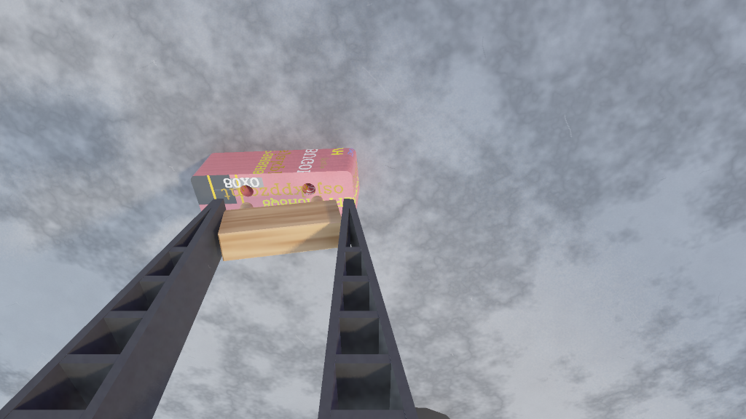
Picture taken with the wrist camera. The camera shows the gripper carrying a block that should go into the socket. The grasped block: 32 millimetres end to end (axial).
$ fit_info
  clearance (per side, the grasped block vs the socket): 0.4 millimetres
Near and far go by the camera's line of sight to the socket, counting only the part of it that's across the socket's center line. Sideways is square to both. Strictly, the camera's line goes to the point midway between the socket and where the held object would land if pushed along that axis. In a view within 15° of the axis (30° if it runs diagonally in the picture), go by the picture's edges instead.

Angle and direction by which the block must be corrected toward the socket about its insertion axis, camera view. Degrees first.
3° counterclockwise
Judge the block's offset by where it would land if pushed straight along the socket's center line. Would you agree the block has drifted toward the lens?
Yes
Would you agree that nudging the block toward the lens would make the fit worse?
Yes
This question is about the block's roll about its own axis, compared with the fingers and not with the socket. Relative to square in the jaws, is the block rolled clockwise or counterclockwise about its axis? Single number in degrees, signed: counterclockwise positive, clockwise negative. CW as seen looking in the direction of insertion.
1
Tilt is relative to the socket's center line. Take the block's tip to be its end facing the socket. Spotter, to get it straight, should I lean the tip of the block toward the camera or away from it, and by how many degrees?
Toward the camera, 15°
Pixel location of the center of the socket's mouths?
[277, 190]
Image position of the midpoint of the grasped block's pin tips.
[282, 204]
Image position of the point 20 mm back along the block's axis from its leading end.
[283, 225]
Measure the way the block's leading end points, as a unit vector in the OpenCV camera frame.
[-0.21, -0.40, 0.89]
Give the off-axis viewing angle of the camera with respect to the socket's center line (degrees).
34
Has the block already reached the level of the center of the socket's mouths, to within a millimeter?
no
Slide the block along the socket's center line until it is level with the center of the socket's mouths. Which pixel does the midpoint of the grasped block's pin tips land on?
[290, 184]
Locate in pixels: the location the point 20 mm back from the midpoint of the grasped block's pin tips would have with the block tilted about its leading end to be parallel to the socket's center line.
[270, 233]
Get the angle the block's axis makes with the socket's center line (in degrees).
17
